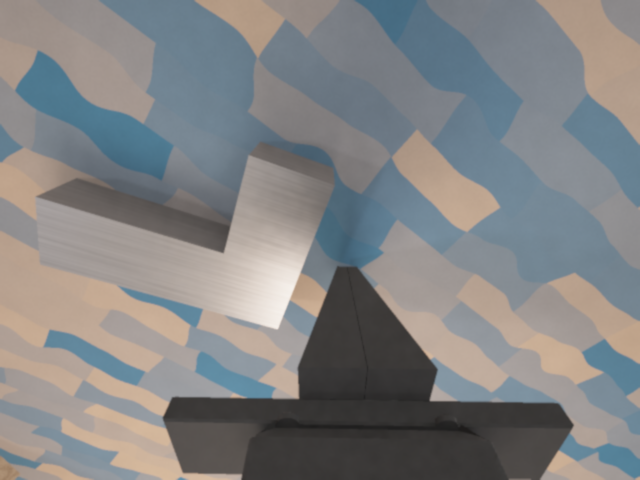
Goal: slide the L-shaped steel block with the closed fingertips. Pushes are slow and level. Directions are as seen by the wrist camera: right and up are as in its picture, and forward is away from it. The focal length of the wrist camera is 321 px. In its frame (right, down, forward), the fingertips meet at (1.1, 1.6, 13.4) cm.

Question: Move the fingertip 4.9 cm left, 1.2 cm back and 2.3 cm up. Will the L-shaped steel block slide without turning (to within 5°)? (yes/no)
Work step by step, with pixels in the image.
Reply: The push goes from (346, 278) to (220, 222).
In the image, it goes mostly left.
The center of mass is at (207, 243). Projected to the push's height, it's at (211, 237).
The push's line passes above the center of mass.
Pushing left, above the center of mass, turns it counterclockwise.
Answer: no
